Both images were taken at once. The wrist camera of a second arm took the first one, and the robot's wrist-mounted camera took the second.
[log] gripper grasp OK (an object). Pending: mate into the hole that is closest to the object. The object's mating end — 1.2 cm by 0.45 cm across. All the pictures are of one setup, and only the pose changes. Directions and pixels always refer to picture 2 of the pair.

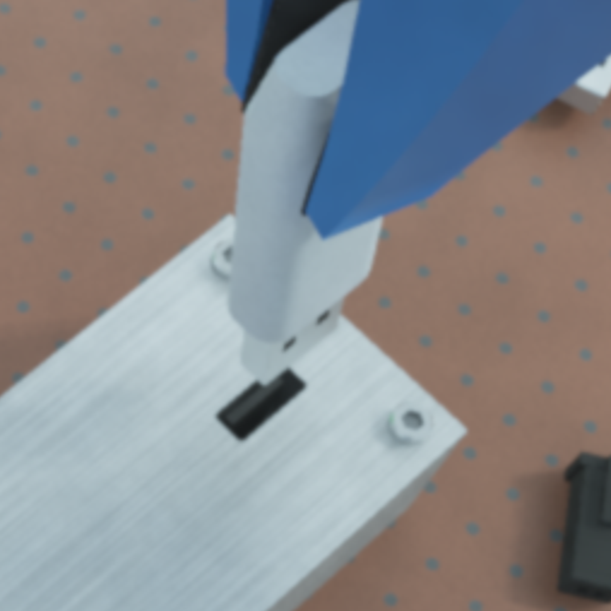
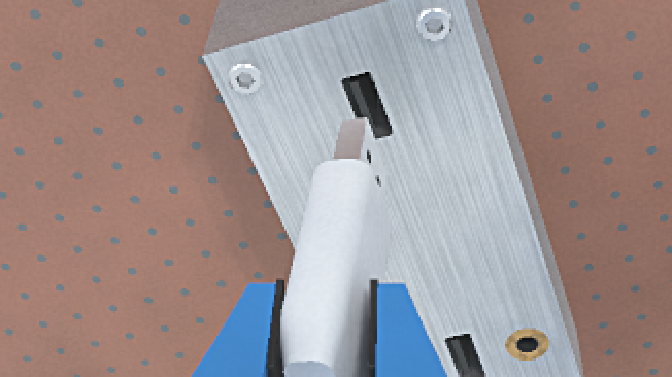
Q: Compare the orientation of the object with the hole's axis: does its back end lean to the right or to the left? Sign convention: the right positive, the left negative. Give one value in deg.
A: -5

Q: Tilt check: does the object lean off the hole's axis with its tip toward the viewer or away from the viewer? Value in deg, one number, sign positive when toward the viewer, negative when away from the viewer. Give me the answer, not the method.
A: 8

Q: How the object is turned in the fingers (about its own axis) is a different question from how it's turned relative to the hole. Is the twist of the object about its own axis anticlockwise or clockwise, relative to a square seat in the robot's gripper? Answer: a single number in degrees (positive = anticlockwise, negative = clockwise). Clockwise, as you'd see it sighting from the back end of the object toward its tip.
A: 15

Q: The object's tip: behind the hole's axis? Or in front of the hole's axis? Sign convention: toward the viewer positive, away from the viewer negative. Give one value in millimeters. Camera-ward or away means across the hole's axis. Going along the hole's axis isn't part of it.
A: 0.2

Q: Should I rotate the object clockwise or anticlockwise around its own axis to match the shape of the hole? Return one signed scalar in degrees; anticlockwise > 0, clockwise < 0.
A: 4

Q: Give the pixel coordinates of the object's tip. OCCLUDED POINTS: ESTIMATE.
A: [364, 147]

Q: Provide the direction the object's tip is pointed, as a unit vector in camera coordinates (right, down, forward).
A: [0.11, -0.72, 0.69]

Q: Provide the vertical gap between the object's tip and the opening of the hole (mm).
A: 12.9 mm

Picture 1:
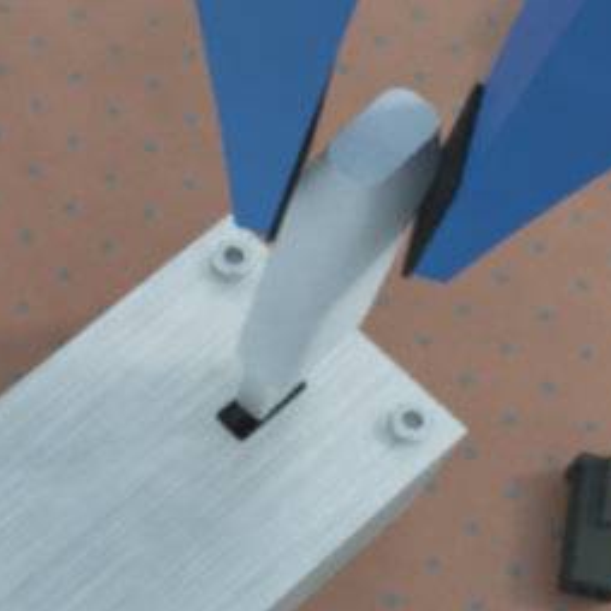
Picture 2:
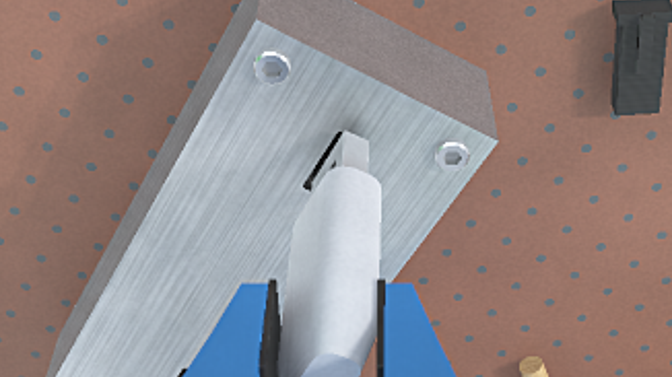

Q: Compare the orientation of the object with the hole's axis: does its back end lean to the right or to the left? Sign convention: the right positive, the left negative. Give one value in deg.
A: -2

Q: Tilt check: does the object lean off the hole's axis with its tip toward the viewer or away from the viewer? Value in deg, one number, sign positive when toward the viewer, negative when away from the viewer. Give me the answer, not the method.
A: 2

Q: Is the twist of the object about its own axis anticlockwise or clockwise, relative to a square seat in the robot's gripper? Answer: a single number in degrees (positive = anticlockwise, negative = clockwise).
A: -28

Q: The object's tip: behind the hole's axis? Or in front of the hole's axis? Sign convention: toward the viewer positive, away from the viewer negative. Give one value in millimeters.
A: 2.2

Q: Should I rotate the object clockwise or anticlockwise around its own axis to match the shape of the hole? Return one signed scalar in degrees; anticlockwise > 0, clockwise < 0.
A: -2

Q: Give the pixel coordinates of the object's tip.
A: [340, 161]

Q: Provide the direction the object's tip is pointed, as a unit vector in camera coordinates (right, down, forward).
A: [0.01, -0.66, 0.75]

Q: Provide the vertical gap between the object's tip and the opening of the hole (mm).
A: 2.0 mm

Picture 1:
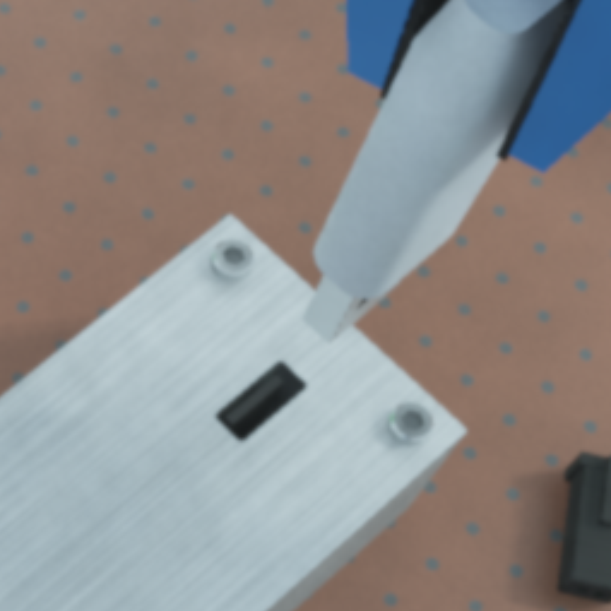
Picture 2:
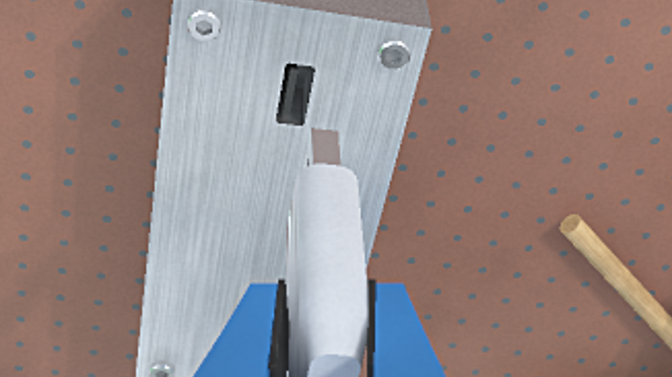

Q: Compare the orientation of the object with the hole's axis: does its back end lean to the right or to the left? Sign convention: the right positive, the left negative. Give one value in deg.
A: 1

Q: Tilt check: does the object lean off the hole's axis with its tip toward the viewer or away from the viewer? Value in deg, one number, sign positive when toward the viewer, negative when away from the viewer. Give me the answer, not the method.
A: 0

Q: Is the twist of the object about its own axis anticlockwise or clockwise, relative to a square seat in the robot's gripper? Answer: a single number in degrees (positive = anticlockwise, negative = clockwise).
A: -12

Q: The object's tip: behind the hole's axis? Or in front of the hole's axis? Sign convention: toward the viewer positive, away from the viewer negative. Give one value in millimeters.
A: 2.9

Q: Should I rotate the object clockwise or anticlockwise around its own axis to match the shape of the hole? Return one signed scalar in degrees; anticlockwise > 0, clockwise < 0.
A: -1

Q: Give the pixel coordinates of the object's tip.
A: [318, 158]

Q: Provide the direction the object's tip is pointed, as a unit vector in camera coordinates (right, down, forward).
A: [-0.08, -0.67, 0.74]

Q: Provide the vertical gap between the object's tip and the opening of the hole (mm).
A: 22.5 mm
